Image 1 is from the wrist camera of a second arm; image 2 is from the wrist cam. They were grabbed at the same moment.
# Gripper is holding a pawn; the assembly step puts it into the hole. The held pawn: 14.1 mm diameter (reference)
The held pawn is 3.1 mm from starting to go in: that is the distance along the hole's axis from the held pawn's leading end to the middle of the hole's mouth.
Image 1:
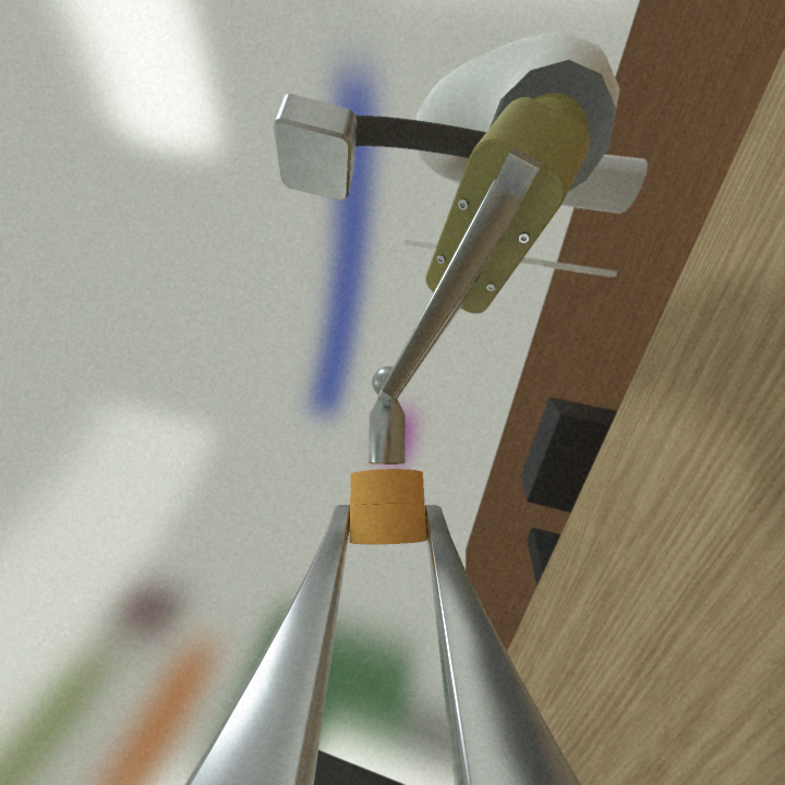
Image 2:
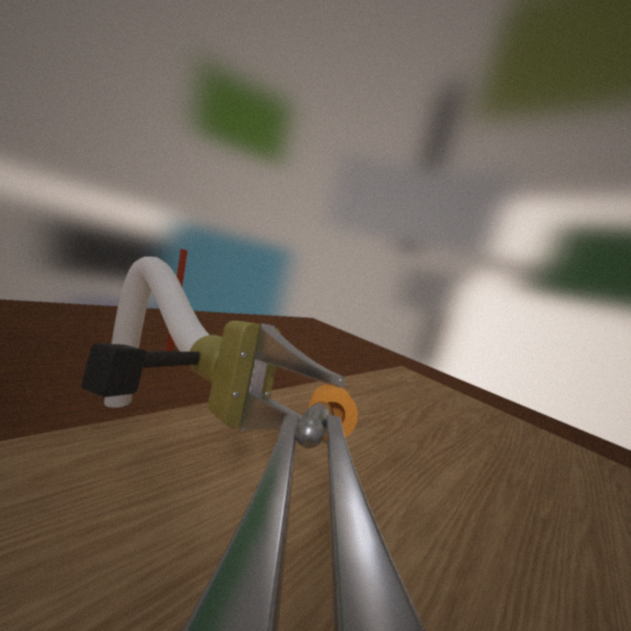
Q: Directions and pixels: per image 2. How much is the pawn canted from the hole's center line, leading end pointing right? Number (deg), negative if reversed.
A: +11
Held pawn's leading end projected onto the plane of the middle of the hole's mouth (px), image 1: (386, 471)
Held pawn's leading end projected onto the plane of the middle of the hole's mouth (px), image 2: (321, 412)
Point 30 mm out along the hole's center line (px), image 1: (385, 401)
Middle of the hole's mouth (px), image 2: (332, 414)
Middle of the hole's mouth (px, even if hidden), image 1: (386, 474)
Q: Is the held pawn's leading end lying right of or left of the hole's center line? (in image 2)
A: Left
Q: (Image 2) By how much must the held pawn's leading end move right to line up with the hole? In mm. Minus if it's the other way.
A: +6.3
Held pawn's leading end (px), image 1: (386, 463)
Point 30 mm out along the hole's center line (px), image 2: (336, 431)
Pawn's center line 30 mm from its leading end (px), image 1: (387, 385)
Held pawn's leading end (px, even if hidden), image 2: (321, 414)
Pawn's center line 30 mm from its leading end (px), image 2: (310, 431)
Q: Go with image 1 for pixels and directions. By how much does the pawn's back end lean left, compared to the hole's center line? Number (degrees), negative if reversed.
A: -2
